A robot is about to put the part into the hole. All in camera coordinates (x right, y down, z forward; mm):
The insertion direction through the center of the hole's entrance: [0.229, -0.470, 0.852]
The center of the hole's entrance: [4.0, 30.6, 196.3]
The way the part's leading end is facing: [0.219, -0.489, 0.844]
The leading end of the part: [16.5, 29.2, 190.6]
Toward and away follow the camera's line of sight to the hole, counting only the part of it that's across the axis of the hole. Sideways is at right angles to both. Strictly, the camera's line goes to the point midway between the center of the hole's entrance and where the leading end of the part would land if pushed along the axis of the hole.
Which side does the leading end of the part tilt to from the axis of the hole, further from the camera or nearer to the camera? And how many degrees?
Nearer, 1 degree
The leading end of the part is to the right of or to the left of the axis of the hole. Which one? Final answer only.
Right
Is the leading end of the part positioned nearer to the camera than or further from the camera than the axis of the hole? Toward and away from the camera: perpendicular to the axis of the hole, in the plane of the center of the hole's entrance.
Nearer
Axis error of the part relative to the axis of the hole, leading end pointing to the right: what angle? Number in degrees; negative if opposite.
-1
